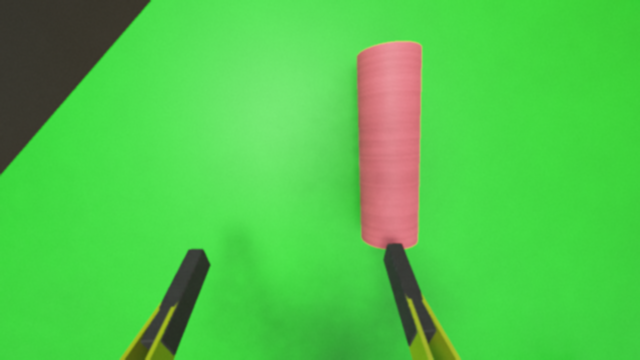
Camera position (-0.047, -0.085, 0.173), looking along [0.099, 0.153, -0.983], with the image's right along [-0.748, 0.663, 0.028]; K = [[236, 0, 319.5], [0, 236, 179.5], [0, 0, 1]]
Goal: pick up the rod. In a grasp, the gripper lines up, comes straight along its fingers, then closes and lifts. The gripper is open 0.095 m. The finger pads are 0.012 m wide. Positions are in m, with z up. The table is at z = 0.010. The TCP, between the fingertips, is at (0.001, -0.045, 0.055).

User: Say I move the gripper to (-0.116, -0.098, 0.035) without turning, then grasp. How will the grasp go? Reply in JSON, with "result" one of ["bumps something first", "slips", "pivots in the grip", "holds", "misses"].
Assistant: {"result": "slips"}
